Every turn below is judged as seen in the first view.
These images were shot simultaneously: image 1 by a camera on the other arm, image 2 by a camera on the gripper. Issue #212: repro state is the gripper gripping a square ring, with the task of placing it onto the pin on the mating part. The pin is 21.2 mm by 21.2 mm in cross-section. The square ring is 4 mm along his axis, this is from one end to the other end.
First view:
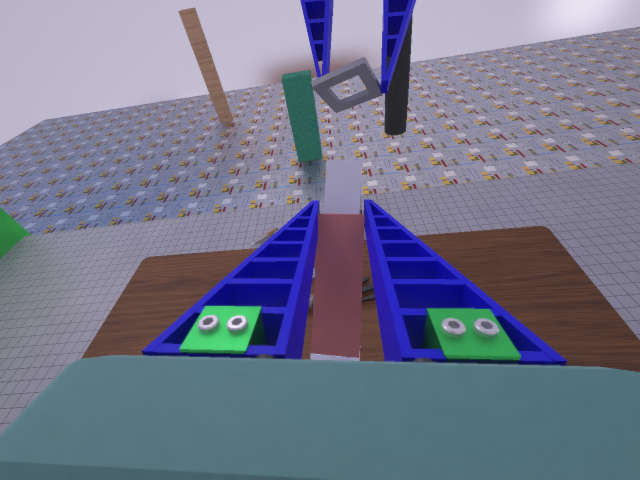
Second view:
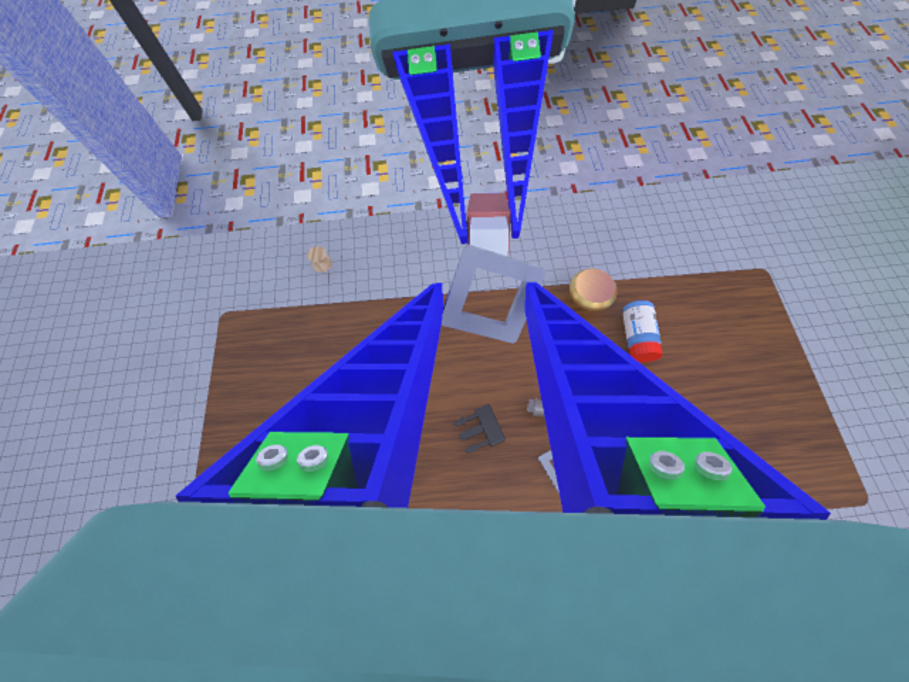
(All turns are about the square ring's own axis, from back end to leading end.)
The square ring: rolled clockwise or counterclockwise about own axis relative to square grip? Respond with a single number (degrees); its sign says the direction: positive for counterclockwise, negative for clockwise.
20
